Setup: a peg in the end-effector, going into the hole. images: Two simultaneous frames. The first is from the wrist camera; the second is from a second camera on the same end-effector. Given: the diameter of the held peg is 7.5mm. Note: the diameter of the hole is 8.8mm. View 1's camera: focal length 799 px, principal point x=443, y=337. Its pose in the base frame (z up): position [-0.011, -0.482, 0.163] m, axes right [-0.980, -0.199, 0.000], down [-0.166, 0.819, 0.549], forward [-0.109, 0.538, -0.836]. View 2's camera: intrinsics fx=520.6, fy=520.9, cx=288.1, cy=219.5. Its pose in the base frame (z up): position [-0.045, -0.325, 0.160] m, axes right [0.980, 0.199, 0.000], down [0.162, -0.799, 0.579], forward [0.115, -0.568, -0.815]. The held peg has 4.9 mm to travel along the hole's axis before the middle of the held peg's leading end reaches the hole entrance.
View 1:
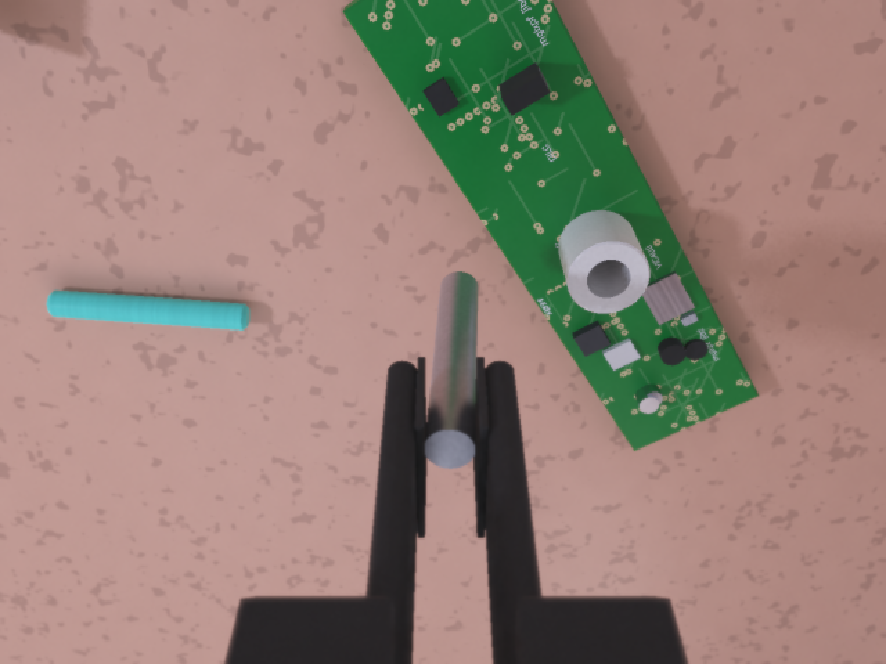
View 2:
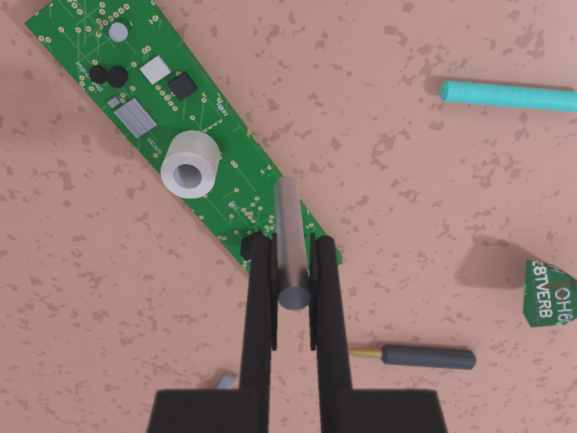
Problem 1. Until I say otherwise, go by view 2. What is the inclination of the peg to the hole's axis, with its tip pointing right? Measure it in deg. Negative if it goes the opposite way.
-3
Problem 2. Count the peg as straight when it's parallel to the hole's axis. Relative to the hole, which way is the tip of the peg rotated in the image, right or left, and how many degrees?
Left, 3 degrees
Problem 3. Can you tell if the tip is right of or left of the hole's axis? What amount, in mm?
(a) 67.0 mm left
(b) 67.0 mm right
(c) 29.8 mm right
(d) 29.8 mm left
c
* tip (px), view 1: x=459, y=288
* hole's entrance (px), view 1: x=608, y=279
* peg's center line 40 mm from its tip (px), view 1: x=451, y=416
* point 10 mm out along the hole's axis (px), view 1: x=617, y=304
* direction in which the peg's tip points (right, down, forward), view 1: [0.05, -0.55, 0.84]
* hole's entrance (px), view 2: x=187, y=176
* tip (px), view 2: x=285, y=187
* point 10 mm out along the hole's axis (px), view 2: x=182, y=194
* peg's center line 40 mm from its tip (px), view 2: x=292, y=275
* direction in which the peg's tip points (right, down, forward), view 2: [-0.05, -0.58, 0.81]
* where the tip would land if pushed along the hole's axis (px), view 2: x=285, y=178
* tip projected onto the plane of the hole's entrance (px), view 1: x=458, y=276
